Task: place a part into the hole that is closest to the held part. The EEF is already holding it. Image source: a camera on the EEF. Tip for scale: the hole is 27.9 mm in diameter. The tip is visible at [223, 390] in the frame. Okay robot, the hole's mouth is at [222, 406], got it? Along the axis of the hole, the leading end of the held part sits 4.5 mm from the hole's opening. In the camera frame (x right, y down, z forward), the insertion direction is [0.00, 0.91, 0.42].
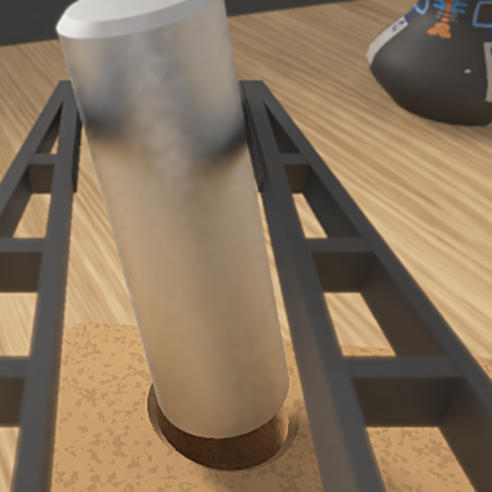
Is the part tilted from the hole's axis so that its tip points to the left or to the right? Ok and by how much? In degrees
right, 13 degrees
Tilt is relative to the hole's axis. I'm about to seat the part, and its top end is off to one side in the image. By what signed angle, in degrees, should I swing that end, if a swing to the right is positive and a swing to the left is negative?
13°
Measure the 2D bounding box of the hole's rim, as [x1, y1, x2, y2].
[156, 357, 289, 463]
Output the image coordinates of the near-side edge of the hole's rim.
[217, 462]
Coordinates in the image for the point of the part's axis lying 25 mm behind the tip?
[202, 294]
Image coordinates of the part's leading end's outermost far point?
[226, 349]
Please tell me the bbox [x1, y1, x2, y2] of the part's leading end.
[168, 349, 280, 436]
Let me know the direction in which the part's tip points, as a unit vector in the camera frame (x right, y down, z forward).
[0.22, 0.90, 0.38]
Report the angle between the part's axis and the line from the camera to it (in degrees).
45 degrees
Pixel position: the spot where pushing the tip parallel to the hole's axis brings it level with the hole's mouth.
[222, 406]
